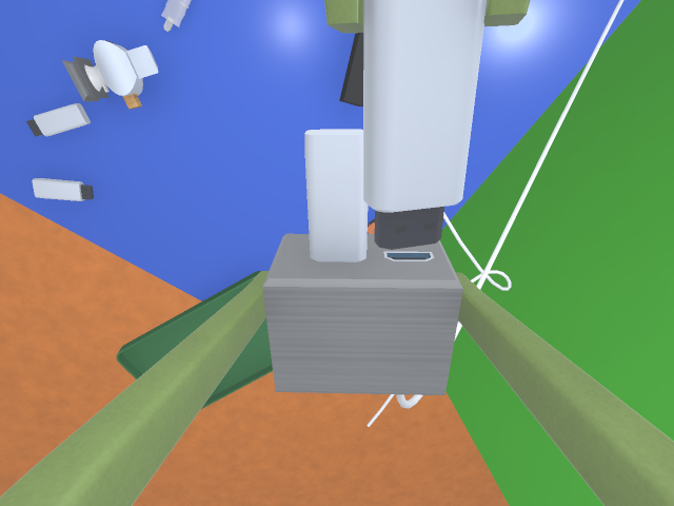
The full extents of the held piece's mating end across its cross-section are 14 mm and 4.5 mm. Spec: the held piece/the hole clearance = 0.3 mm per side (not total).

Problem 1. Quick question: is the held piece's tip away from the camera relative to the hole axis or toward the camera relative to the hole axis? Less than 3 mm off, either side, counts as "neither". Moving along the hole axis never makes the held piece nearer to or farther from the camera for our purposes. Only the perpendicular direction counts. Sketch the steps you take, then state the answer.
Tip at (409, 242), hole at (408, 256)
Gap along the axis ≈ 24.6 mm
Pushed straight in, it lands at (401, 335)
Its miss has a component of 77.3 px toward the camera
Scale that way ≈ 1.85 px/mm
Offset = 77.3 / 1.85 = 41.8 mm
So: Toward

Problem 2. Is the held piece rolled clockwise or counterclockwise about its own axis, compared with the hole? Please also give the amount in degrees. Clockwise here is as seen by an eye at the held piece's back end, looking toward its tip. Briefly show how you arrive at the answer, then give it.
Across its tip, its midline runs from (377, 247) to (440, 238)
Matched to the hole, that would run from (376, 243) to (443, 242)
So it's rolled about 16° counterclockwise
So: Counterclockwise, 16°

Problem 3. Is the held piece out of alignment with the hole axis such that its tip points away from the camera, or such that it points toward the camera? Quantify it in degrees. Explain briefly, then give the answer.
If it were straight, the held piece would be seen about 65° from end-on
It's seen about 66° from end-on
Its back end leans 66 - 65 = 1° away from the camera, so its tip points toward the camera
So: Toward, 1°

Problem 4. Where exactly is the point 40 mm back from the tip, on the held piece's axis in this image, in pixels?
(423, 16)

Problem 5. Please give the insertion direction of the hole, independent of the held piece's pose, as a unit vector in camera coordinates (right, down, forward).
[0.01, 0.89, 0.46]

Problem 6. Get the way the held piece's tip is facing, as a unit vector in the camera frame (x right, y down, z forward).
[0.03, 0.89, 0.45]

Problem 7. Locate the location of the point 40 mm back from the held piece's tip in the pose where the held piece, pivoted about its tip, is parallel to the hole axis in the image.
(429, 16)

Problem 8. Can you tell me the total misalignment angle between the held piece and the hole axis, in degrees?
1°
